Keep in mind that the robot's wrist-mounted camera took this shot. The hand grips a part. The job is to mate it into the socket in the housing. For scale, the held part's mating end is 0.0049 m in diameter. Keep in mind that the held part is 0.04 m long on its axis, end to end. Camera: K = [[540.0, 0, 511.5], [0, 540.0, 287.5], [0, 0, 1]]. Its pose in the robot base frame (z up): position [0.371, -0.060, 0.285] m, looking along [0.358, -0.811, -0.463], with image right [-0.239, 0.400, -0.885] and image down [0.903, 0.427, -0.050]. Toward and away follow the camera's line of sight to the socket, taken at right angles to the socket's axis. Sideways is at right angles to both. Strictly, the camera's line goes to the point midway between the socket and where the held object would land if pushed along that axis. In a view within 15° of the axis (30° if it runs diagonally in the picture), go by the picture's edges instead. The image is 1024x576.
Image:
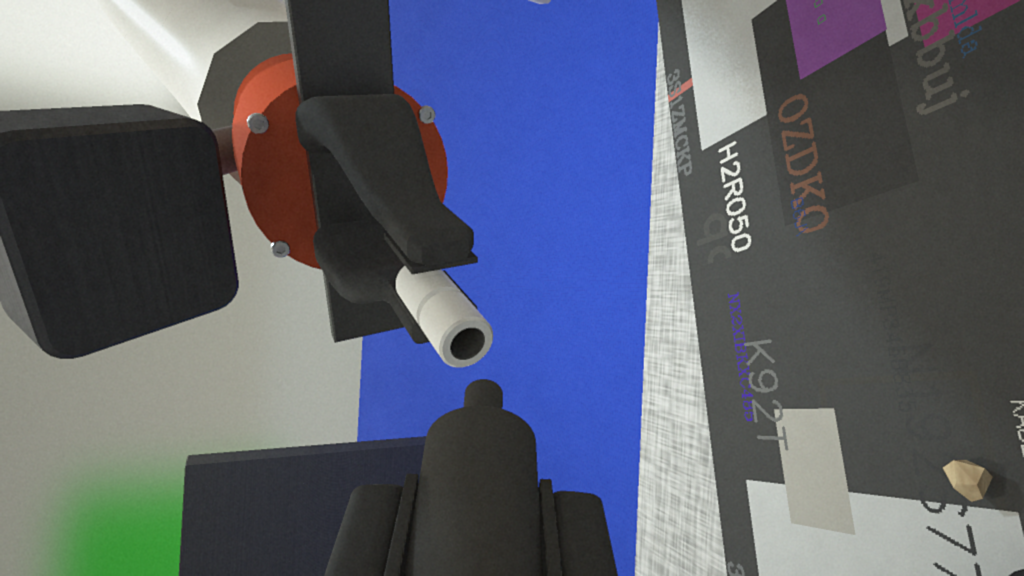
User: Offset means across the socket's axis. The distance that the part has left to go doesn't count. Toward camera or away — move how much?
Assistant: 2.6 mm away from the camera.
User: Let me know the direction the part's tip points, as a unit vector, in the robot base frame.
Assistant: [-0.22, -0.91, -0.35]
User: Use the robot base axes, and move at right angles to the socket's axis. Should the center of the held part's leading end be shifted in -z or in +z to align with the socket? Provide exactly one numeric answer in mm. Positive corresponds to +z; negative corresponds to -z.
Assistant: -3.4
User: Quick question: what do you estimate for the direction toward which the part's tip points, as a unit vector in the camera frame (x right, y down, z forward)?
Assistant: [0.00, -0.57, 0.82]
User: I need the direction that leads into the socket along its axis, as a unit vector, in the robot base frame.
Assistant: [0.00, -1.00, 0.07]
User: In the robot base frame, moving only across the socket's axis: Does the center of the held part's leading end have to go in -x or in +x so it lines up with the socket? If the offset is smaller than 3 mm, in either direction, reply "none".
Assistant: none
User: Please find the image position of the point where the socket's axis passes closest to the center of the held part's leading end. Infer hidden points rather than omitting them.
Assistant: (505, 392)
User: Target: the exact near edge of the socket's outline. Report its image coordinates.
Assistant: (459, 332)
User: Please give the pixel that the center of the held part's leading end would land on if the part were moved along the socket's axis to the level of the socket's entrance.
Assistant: (447, 342)
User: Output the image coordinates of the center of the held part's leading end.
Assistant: (483, 392)
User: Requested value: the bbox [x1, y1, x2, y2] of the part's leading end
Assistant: [464, 378, 502, 405]
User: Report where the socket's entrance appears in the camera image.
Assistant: (467, 343)
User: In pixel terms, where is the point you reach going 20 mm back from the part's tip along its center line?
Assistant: (476, 538)
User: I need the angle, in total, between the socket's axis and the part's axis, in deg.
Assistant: 28 degrees
